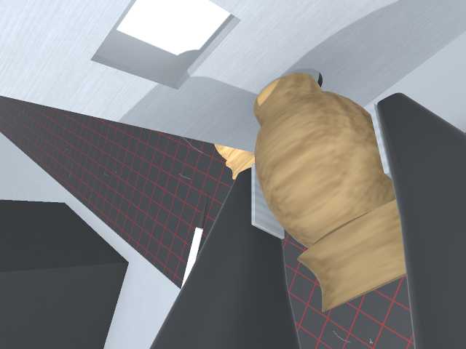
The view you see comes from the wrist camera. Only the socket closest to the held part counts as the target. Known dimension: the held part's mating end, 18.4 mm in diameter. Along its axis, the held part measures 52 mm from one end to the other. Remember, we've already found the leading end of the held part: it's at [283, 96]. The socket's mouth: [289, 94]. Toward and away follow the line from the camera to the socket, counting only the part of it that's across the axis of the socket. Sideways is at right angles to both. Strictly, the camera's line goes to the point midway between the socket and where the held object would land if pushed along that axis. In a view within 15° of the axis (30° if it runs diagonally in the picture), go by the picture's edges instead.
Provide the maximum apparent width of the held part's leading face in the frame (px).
67
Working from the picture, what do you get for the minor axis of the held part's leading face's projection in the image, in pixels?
33
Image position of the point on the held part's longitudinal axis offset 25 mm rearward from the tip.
[327, 174]
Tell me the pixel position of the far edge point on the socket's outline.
[297, 109]
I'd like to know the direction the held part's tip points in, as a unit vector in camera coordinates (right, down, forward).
[-0.37, -0.84, 0.40]
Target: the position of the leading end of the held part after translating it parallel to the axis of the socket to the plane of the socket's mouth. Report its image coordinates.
[283, 95]
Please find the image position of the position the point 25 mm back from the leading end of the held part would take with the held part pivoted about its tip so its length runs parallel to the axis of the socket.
[325, 174]
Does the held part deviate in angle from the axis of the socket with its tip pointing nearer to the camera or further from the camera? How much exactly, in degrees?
1.5° nearer
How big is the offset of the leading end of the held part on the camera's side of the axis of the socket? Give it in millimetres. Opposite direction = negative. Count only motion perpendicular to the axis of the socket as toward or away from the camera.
+1
